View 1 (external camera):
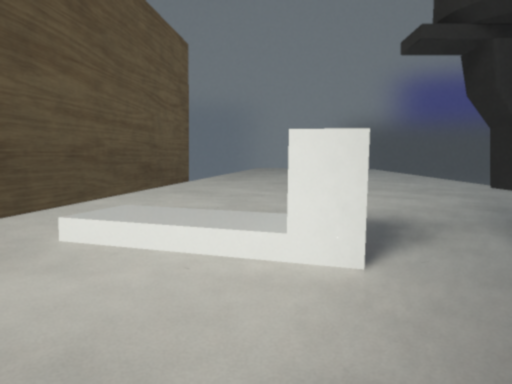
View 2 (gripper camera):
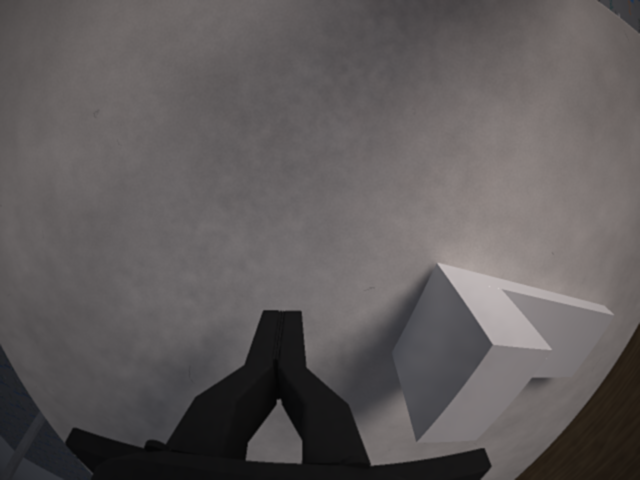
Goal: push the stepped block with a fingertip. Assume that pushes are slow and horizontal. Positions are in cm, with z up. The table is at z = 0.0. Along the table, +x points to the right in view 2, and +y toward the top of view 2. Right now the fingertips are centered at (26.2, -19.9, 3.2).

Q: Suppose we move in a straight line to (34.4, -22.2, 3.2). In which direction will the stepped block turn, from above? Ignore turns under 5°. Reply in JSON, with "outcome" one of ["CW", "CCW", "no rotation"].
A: {"outcome": "no rotation"}

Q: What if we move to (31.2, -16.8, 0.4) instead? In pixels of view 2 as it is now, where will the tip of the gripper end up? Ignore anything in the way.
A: (411, 219)

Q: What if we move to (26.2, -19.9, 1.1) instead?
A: (287, 299)
